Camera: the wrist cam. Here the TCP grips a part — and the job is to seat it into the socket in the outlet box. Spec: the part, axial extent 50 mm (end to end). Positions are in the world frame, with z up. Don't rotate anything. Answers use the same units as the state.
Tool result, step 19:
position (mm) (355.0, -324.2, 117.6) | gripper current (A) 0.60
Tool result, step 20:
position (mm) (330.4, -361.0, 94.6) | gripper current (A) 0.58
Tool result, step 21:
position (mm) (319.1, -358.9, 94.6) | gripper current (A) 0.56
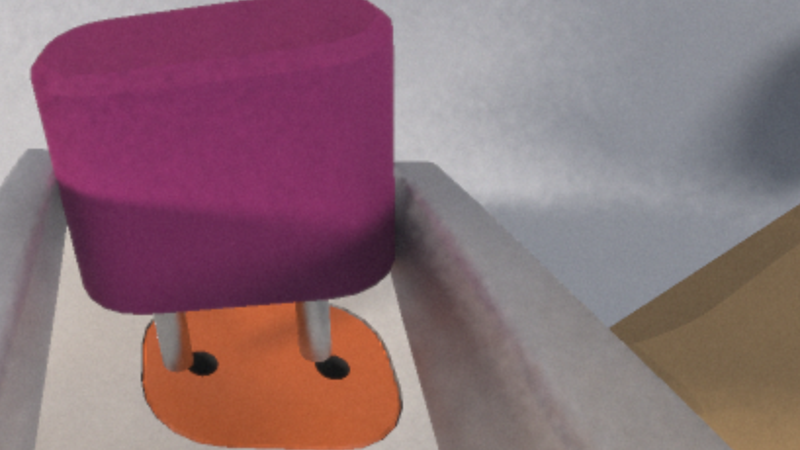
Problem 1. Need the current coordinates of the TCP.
(319.1, -358.9, 94.6)
